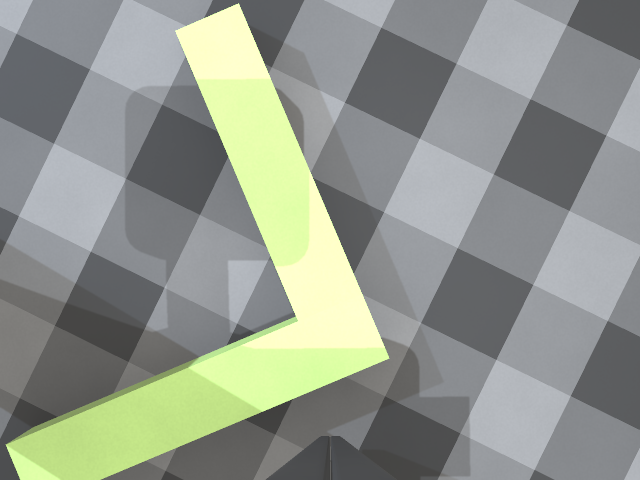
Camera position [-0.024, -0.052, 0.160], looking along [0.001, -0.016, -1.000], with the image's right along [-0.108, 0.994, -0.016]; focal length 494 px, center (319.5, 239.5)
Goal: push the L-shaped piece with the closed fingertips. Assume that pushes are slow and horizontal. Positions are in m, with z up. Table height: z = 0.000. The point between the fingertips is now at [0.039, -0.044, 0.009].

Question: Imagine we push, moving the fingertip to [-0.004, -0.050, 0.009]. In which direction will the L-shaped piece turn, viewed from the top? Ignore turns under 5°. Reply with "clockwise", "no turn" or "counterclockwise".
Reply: counterclockwise
